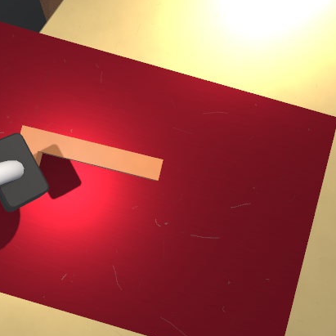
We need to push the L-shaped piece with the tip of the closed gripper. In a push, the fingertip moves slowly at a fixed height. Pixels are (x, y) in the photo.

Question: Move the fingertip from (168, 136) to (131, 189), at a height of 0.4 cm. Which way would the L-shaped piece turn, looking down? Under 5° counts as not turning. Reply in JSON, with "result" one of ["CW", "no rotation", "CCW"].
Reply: {"result": "CW"}
